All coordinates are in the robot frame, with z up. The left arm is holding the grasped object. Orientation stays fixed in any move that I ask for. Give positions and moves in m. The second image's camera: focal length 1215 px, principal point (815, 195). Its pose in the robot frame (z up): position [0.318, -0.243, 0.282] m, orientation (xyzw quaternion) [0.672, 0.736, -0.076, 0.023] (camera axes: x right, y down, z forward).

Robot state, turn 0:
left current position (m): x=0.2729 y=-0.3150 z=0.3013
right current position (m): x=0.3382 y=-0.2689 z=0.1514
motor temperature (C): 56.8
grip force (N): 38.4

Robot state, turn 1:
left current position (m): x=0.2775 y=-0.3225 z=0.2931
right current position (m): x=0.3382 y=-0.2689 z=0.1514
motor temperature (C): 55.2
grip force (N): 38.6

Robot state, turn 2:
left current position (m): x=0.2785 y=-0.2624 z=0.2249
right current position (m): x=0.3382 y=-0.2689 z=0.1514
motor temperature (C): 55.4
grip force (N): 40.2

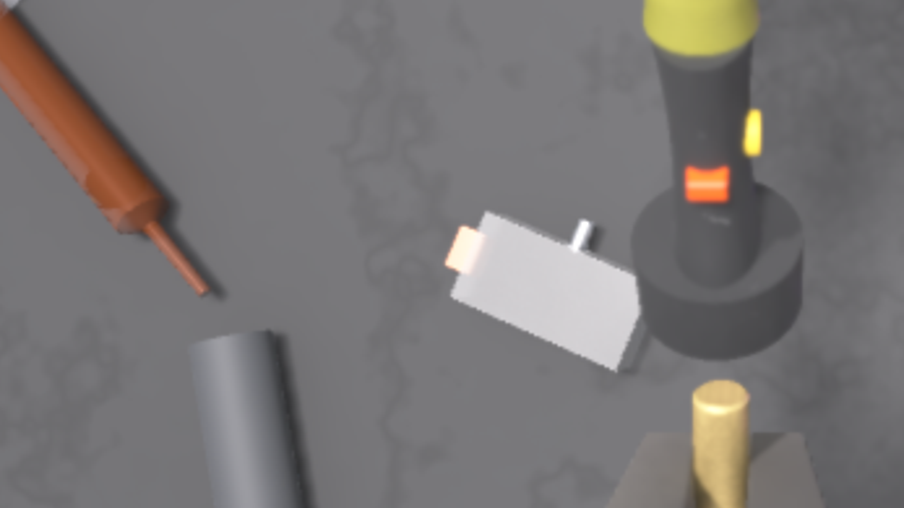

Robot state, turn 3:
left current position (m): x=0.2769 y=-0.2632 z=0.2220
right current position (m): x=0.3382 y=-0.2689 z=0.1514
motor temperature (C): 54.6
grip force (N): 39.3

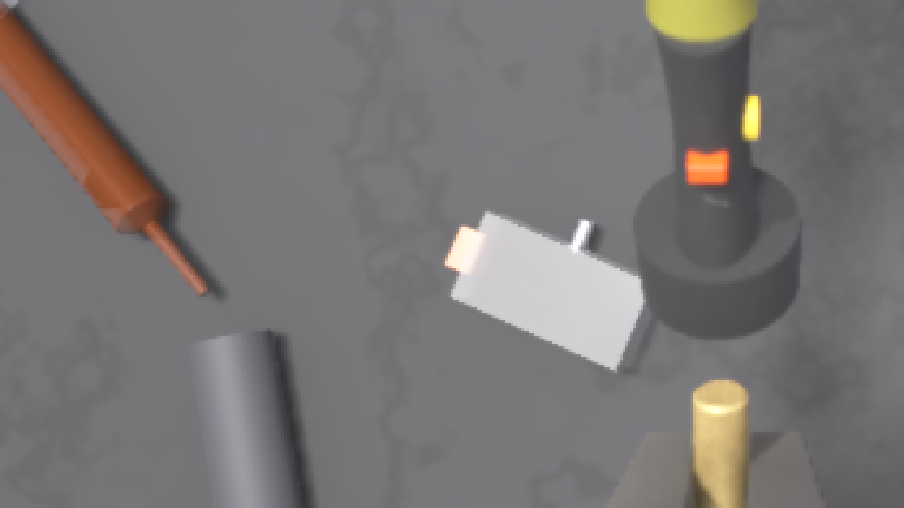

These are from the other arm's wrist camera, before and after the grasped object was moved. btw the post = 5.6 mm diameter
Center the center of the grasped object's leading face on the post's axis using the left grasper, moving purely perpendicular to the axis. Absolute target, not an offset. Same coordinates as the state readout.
x=0.2762 y=-0.2637 z=0.2207
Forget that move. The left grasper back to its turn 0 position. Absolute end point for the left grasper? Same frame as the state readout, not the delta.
x=0.2729 y=-0.3150 z=0.3013
